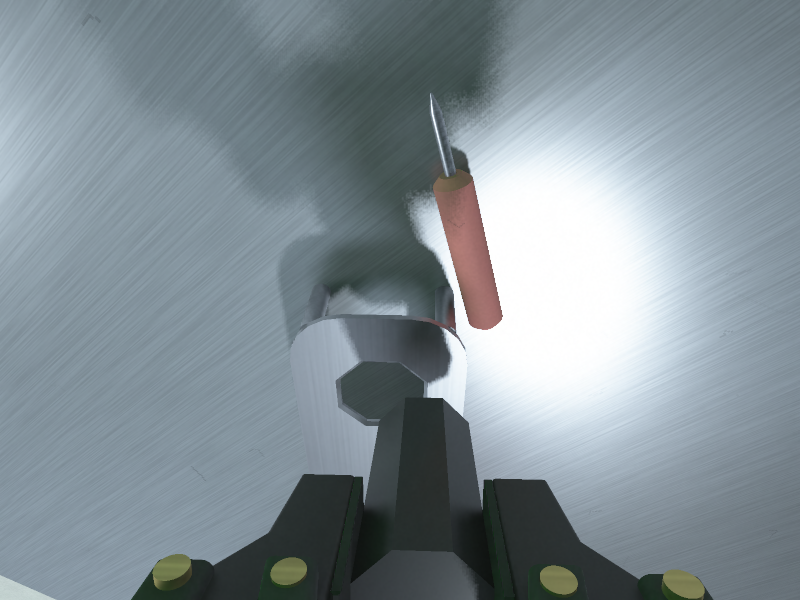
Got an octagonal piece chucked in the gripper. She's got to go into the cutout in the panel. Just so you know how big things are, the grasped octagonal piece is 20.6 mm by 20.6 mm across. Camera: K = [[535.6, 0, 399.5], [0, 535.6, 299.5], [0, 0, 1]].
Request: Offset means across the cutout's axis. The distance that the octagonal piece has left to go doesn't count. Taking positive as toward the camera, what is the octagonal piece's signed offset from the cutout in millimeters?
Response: +2 mm
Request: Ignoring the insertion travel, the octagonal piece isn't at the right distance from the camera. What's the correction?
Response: Move it farther from the camera.
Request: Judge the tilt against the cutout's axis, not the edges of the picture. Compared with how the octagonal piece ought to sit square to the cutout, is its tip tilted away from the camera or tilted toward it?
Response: Away from the camera
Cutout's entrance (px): [382, 395]
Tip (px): [423, 438]
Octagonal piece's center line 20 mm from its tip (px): [423, 490]
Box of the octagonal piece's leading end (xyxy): [379, 397, 468, 477]
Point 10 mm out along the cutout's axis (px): [379, 425]
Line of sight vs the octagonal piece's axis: 30°
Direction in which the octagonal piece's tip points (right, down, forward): [0.05, -0.26, 0.96]
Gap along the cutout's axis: 14 mm
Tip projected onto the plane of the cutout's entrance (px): [424, 393]
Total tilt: 20°
